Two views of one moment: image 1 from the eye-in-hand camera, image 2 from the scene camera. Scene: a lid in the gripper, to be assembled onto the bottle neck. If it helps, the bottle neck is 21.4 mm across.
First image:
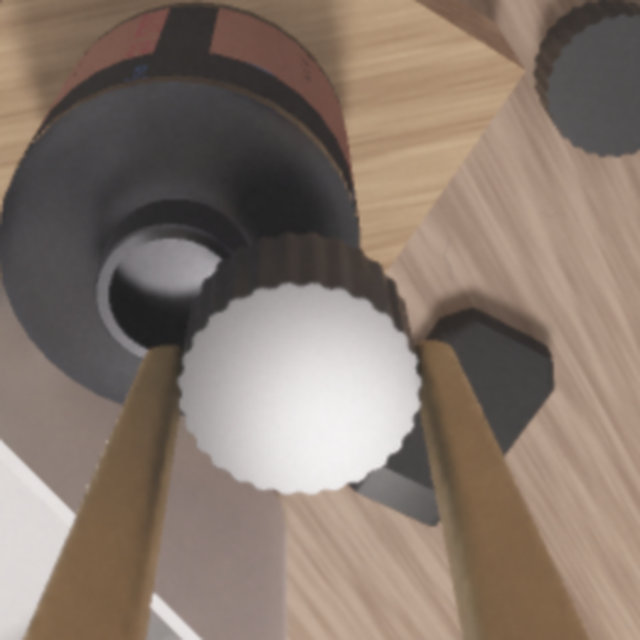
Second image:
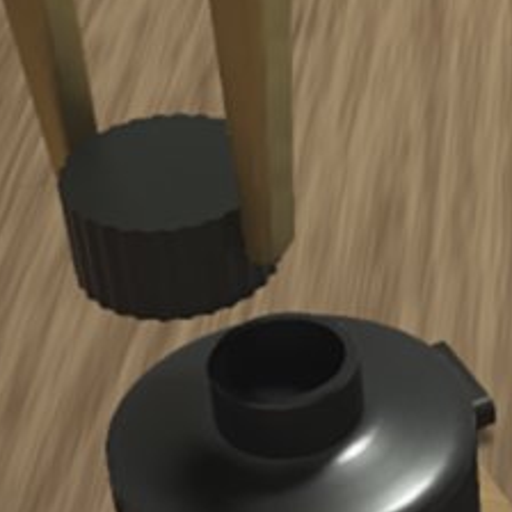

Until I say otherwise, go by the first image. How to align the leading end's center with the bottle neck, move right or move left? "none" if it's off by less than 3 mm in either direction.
left
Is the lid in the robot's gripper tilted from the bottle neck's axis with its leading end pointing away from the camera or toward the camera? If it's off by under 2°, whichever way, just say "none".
none
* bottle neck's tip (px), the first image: (172, 298)
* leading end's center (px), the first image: (298, 334)
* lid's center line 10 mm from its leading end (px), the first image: (299, 372)
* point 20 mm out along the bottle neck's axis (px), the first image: (159, 369)
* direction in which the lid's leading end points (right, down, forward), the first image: [-0.02, -0.45, 0.89]
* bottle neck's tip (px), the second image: (283, 357)
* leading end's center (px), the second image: (179, 258)
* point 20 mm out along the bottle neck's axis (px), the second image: (268, 242)
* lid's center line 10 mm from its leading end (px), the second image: (169, 200)
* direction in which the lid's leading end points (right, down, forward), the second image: [-0.03, 0.78, 0.63]
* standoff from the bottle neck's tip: 10.7 mm
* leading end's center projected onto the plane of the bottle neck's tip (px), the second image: (189, 318)
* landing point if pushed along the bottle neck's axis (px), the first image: (298, 299)
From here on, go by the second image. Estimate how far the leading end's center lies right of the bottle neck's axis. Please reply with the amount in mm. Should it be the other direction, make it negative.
-12.1
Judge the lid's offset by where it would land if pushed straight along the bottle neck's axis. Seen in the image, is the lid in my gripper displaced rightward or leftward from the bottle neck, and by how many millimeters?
Leftward, 12.1 mm
